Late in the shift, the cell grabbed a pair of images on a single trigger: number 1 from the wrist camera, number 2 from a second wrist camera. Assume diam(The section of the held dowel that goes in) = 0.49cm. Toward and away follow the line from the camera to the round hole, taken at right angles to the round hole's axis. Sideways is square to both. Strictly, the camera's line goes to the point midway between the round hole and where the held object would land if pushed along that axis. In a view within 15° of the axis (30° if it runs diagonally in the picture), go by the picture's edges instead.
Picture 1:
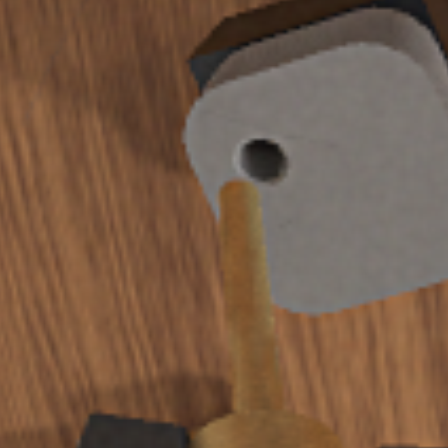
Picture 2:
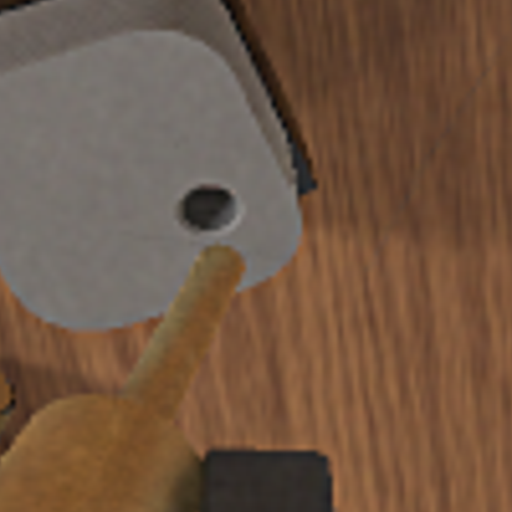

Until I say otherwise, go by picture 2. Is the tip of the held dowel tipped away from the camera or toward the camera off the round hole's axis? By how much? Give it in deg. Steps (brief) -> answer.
Tip at (220, 265)
30 mm back along its center line: (151, 397)
If it were straight, that would be at (237, 457)
The difference has a component of 52.6 px toward the camera
At about 8.28 px/mm, that's 52.6 / 8.28 = 6.4 mm
Its rear end leans asin(6.4 / 30) = 12° that way, so its tip points away from the camera
So: Away, 12°
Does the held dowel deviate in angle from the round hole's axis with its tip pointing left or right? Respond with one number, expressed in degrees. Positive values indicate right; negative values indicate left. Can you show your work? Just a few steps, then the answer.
Tip at (220, 265)
30 mm back along its center line: (151, 397)
If it were straight, that would be at (237, 457)
The difference has a component of 80.4 px left
At about 12.1 px/mm, that's 80.4 / 12.1 = 6.6 mm
Its rear end leans asin(6.6 / 30) = 13° that way, so its tip points right
So: +13
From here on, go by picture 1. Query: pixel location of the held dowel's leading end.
(238, 195)
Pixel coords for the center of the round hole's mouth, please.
(261, 161)
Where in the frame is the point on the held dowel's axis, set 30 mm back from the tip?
(254, 366)
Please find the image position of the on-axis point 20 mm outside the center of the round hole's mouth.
(229, 229)
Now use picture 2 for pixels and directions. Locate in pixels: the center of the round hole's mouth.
(209, 211)
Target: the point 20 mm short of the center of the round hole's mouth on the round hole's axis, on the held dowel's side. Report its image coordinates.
(217, 319)
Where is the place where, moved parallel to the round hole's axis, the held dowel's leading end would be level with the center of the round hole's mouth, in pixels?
(216, 210)
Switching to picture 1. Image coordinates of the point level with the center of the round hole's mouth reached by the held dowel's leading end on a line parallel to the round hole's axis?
(255, 161)
